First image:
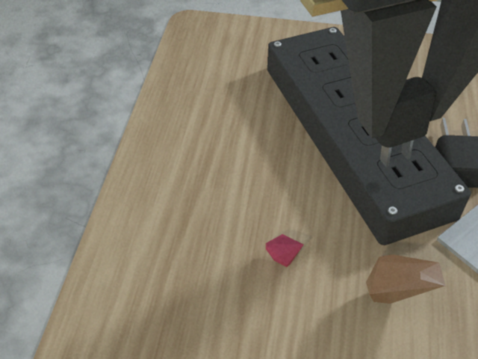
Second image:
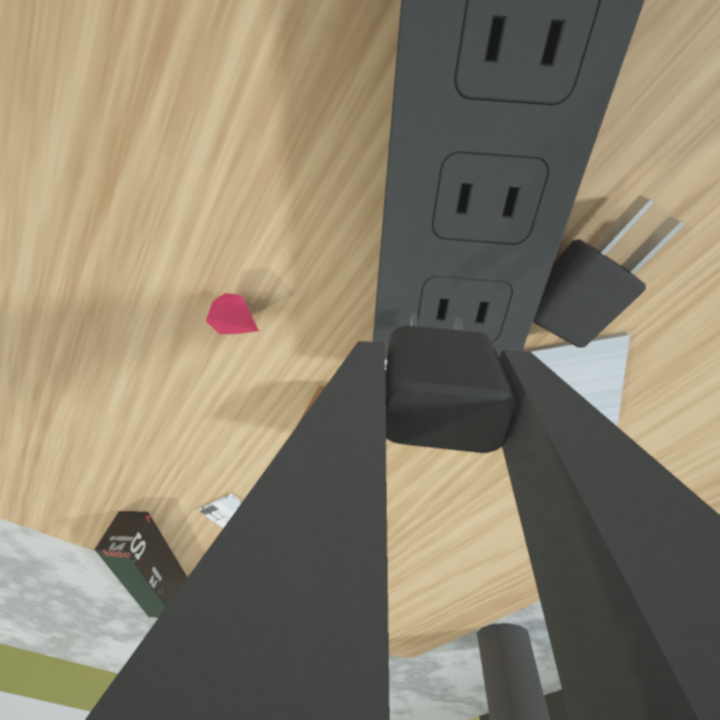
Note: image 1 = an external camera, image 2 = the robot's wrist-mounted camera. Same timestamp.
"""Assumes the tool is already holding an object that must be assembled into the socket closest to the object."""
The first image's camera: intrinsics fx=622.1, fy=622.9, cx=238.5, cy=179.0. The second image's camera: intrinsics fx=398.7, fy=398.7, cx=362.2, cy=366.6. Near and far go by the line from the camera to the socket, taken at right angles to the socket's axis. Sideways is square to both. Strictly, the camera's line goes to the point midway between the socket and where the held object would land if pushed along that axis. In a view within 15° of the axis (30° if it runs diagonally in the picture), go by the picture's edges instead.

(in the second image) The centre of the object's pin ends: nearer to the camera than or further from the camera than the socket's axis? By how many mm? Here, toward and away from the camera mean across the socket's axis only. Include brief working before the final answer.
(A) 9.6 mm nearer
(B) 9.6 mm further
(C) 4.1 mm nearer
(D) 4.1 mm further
The second image: tip at [434, 324], socket at [462, 311]
The first image: tip at [394, 159], socket at [407, 168]
Let g be the gap along the axis, d the offset away from the second image's camera, and s the offset to the right in the second image
s ≈ -9.1 mm
In the second image it looks 1.2 mm out along the axis: 0.49 g + 0.87 d + 0.06 s = 1.2
In the first image it looks 2.7 mm out along the axis: 0.69 g - 0.3 d + 0.66 s = 2.7
Solving: g = 10.8 mm, d = -4.1 mm
=> C
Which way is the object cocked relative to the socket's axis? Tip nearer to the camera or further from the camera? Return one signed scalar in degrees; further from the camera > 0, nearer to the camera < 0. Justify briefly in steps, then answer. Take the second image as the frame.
Tip at [434, 324]
30 mm back along its center line: [441, 378]
If it were straight, that would be at [445, 387]
The difference has a component of 8.5 px nearer to the camera
At about 3.35 px/mm, that's 8.5 / 3.35 = 2.5 mm
Its rear end leans asin(2.5 / 30) = 5° that way, so its tip points further from the camera
=> +5
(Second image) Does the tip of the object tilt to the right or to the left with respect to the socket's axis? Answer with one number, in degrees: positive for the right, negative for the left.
+1
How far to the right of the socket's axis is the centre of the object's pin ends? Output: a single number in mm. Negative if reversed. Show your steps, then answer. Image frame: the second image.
Tip at [434, 324], socket at [462, 311]
Gap along the axis ≈ 10.8 mm
Pushed straight in, it lands at [431, 308]
Its miss has a component of 29.2 px to the left
Scale that way ≈ 3.21 px/mm
Offset = 29.2 / 3.21 = 9.1 mm
=> -9.1
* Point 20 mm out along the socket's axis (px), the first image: [415, 143]
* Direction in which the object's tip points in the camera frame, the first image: [0.07, 0.69, 0.72]
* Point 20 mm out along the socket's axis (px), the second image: [472, 344]
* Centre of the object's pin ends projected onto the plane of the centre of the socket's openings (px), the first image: [391, 173]
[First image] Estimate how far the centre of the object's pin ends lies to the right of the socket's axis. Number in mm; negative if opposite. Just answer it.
-7.5
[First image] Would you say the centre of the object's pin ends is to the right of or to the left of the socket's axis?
Left
